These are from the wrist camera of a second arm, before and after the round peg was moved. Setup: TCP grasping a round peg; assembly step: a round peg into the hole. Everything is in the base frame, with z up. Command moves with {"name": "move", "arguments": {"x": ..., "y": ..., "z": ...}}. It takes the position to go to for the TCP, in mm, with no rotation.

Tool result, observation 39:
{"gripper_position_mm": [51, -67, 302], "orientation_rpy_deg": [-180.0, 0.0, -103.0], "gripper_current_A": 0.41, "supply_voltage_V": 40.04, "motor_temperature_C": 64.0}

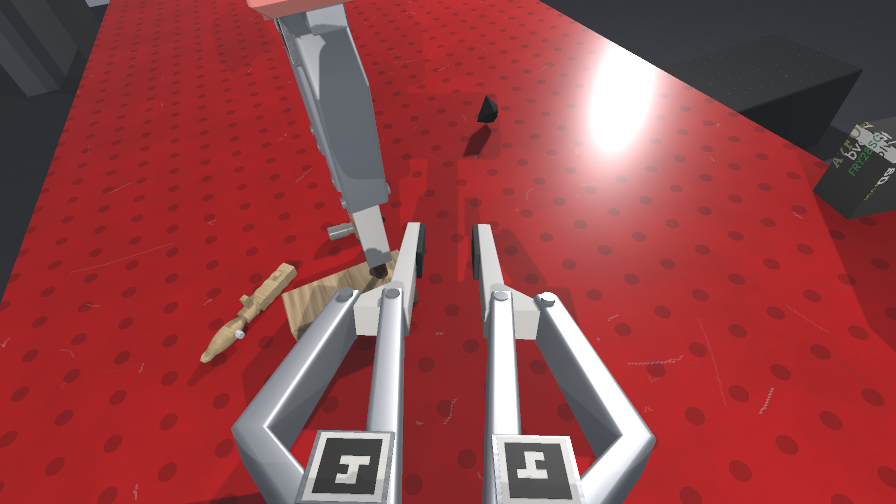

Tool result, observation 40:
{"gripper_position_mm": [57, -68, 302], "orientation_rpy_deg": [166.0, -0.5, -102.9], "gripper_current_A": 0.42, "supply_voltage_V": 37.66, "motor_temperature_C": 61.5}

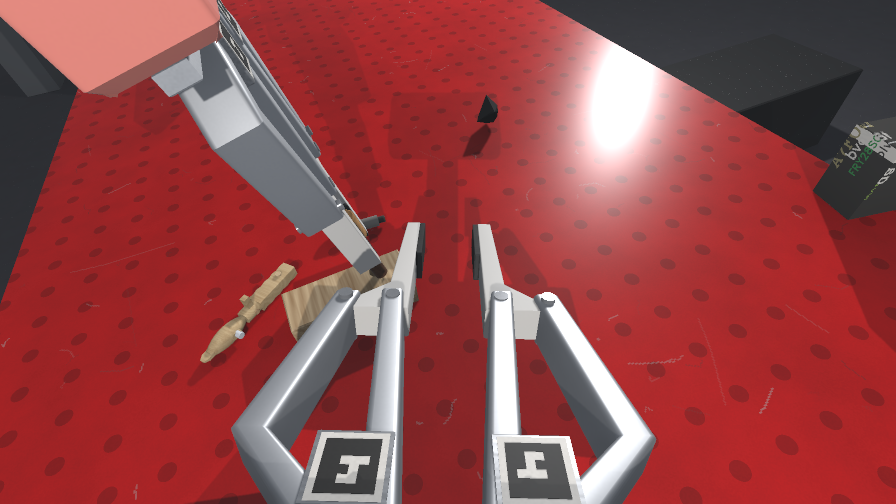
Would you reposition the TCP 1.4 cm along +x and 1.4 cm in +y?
{"name": "move", "arguments": {"x": 71, "y": -54, "z": 302}}
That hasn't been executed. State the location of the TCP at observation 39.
[51, -67, 302]
